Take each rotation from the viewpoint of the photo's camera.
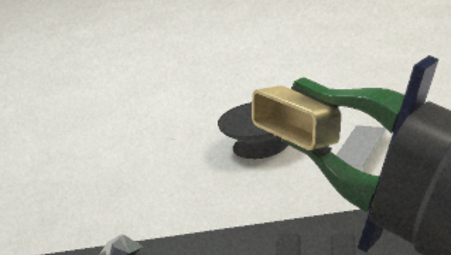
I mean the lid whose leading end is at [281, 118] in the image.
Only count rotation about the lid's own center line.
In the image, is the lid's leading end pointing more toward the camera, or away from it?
Toward
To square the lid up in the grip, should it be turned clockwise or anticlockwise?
Clockwise
